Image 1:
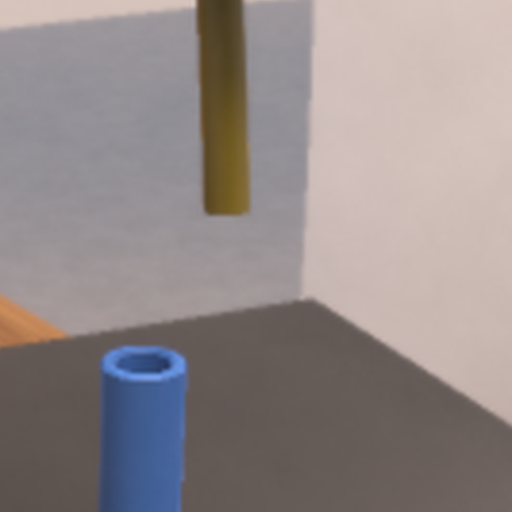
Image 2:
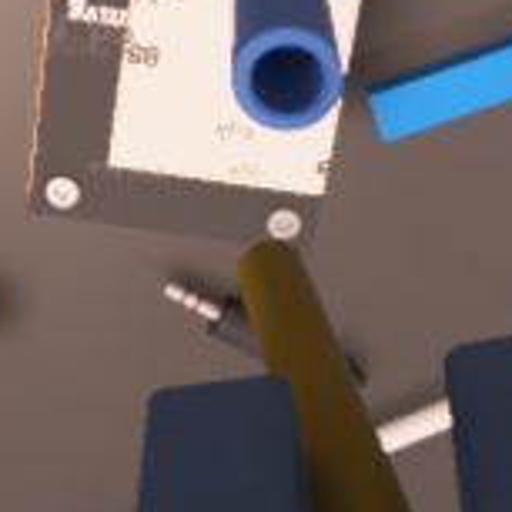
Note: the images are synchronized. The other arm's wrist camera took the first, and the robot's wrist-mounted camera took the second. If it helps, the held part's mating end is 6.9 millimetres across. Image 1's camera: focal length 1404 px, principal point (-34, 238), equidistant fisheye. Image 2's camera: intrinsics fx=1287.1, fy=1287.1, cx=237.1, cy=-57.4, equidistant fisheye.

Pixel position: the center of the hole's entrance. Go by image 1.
(143, 361)

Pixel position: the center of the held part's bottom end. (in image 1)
(227, 212)

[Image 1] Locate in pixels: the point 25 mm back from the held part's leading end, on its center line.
(221, 36)

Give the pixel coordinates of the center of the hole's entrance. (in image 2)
(287, 81)

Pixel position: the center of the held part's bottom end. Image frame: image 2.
(270, 270)

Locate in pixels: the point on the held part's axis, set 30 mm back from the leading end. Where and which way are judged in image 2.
(336, 445)

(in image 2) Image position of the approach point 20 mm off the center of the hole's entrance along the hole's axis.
(293, 153)

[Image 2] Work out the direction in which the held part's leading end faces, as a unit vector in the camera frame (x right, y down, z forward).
[-0.15, -0.24, 0.96]

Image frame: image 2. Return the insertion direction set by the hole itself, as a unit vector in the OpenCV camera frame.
[0.01, -0.26, 0.97]

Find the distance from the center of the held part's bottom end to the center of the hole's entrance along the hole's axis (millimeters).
23.4 mm

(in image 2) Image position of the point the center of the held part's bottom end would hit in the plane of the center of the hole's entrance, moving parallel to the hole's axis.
(266, 171)

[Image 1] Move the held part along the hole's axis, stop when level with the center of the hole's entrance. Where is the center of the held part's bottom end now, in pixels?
(221, 363)

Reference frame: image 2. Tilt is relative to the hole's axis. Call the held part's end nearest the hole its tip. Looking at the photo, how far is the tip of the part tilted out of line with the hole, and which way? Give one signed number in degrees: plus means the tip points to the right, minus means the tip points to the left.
-8.9°

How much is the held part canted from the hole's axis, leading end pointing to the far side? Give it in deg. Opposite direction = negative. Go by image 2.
0.5

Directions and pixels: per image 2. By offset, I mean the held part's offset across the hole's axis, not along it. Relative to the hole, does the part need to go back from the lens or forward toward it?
Forward toward the lens, 11.1 mm.

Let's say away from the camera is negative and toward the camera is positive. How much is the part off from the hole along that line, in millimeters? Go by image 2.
-11.1 mm

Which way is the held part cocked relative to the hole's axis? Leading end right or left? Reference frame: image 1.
Right

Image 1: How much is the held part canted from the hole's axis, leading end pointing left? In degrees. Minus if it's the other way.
-3.0
